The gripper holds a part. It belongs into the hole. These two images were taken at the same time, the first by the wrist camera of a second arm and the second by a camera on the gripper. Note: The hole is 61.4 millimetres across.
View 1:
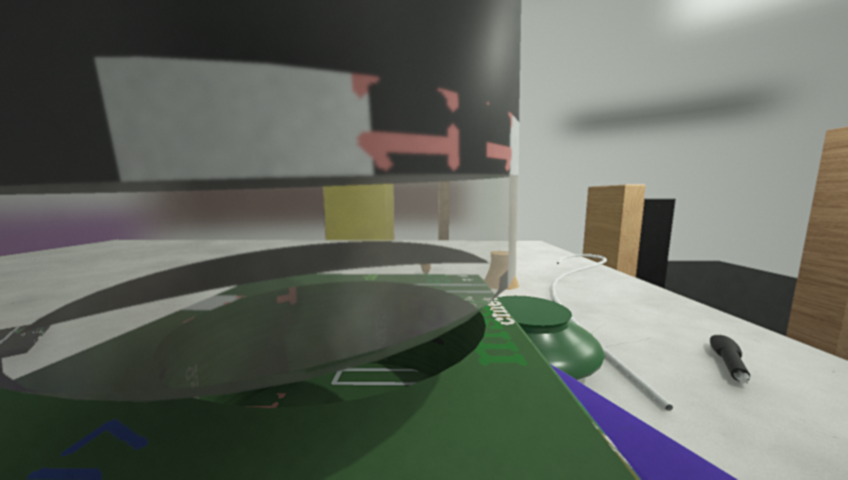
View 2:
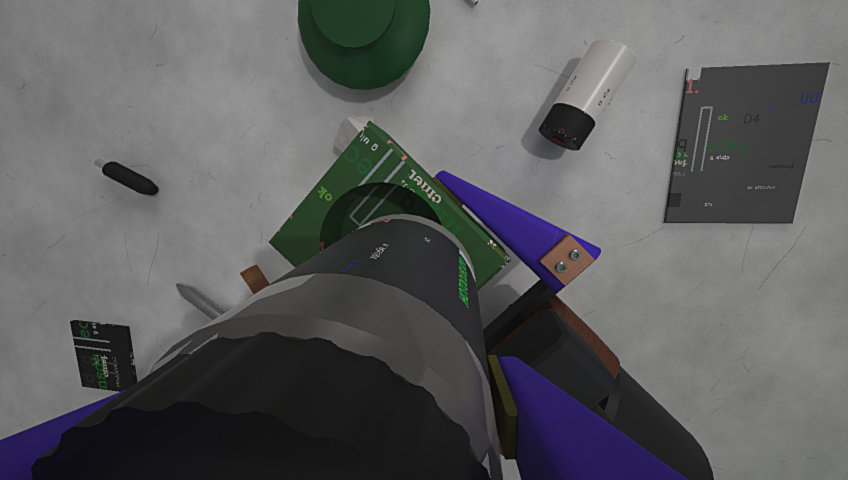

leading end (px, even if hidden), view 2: (404, 282)
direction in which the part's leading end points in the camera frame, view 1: [0.04, 0.98, 0.18]
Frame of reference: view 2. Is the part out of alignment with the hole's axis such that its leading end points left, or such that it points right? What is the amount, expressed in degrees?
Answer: 1° left
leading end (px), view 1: (310, 274)
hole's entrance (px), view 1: (341, 315)
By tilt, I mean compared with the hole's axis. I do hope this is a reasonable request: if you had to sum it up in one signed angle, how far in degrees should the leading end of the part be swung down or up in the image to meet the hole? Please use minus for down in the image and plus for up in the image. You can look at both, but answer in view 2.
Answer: -4°
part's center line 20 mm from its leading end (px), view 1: (295, 137)
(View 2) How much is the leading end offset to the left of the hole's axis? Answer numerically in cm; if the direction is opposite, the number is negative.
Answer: -1.3
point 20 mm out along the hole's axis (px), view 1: (338, 222)
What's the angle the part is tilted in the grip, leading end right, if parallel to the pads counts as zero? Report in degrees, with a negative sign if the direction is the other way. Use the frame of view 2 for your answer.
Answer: 5
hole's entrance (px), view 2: (381, 248)
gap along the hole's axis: 1.3 cm
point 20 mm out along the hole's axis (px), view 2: (368, 258)
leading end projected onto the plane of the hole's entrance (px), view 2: (409, 274)
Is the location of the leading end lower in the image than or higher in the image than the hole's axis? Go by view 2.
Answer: lower
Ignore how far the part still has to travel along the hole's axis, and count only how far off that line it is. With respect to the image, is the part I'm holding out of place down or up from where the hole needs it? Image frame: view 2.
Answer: down
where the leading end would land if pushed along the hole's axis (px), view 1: (313, 355)
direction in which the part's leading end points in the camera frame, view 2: [0.11, -0.25, 0.96]
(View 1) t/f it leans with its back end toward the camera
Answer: true
